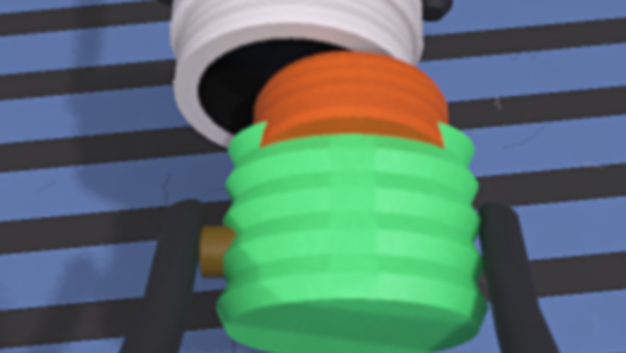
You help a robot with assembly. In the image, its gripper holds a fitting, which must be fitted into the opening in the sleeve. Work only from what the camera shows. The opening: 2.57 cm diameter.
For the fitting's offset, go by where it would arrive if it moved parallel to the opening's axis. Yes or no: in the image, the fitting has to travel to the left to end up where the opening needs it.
Yes
